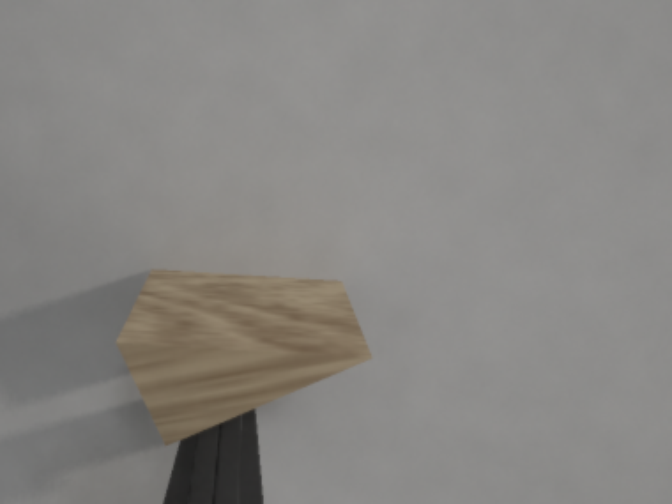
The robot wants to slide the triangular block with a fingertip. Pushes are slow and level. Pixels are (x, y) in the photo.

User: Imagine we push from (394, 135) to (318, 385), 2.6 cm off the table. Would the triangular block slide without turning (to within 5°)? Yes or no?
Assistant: No
